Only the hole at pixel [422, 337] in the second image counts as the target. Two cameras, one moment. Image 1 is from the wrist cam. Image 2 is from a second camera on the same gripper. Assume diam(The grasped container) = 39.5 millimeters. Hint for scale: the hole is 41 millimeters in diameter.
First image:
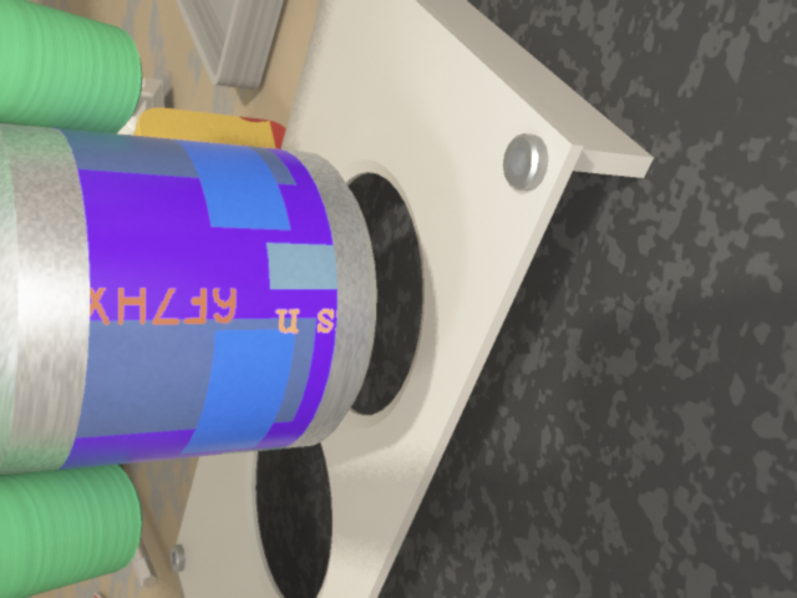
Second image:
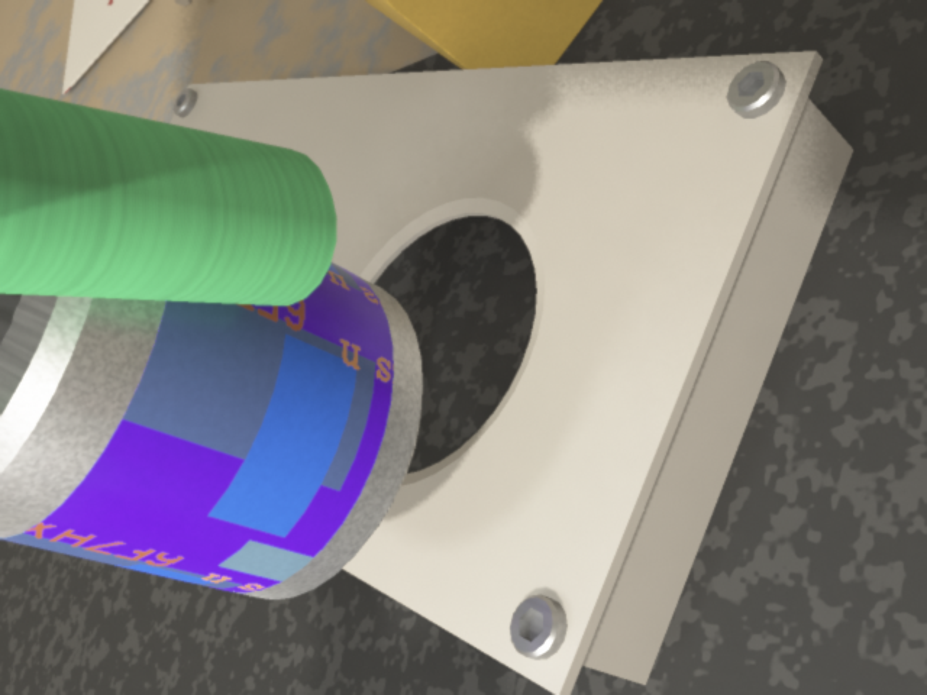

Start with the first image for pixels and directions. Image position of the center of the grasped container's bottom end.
[310, 298]
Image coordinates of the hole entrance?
[355, 293]
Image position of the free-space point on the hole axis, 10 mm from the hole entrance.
[301, 293]
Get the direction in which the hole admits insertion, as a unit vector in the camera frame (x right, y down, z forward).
[0.87, 0.01, 0.49]
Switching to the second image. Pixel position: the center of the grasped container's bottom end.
[317, 438]
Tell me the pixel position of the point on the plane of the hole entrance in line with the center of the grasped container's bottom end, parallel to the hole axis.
[423, 483]
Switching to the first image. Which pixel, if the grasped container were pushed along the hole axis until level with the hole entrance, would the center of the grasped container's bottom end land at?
[426, 300]
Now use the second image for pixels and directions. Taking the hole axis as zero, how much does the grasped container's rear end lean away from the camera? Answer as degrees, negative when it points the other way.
-1
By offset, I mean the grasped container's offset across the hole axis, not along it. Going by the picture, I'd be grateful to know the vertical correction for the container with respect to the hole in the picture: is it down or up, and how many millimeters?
Up, 18.0 mm
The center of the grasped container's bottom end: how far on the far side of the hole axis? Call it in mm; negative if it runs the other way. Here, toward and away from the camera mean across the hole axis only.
-14.5
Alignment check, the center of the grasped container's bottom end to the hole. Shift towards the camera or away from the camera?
away
